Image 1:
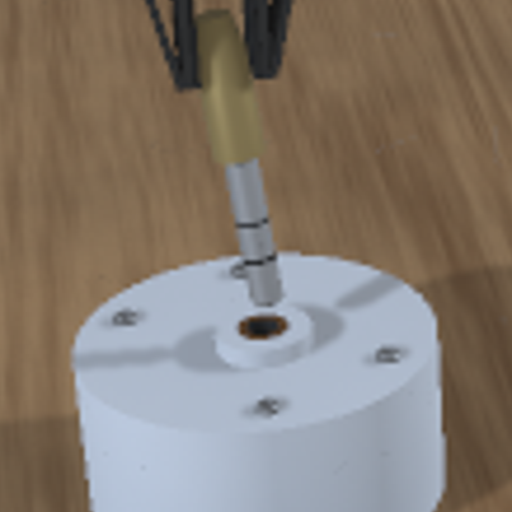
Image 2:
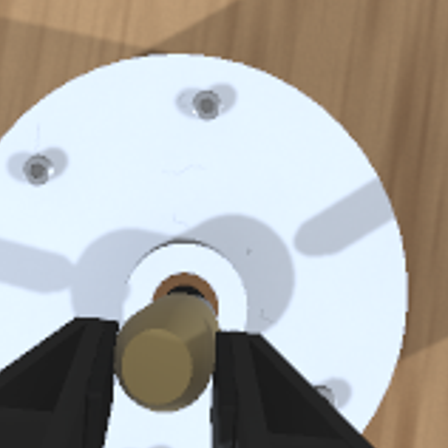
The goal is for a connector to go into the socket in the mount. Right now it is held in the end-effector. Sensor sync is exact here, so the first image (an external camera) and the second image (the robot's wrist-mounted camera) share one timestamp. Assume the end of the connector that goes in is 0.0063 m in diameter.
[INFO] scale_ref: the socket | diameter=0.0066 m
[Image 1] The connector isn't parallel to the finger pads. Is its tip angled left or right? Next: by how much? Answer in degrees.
4° right
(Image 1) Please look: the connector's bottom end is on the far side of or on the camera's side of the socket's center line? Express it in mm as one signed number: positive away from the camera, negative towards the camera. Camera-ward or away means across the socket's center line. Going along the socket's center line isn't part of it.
0
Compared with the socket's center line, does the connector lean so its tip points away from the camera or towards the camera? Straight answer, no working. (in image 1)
towards
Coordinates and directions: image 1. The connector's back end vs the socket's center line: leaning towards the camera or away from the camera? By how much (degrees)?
7° away
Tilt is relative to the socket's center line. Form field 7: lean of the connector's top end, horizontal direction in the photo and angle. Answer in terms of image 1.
Left, 6°
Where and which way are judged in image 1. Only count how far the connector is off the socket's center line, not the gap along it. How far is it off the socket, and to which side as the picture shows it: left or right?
1 mm to the right
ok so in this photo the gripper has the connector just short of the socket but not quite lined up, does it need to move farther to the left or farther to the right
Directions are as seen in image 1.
farther to the left
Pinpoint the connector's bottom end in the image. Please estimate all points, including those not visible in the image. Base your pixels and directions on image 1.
x=267, y=302
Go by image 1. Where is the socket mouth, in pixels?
x=262, y=327
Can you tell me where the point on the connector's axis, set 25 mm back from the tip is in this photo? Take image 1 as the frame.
x=244, y=179
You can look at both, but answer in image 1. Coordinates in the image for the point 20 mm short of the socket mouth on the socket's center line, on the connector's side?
x=254, y=233
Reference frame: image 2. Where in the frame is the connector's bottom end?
x=194, y=318
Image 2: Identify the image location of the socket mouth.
x=184, y=307
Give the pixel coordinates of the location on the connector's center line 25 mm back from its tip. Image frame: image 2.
x=181, y=334
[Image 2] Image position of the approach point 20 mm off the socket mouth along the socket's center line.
x=184, y=340
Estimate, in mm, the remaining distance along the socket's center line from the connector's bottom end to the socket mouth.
5 mm
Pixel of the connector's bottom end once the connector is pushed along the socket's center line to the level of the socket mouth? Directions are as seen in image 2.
x=193, y=310
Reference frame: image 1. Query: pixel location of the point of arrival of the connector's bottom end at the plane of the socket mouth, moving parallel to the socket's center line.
x=270, y=326
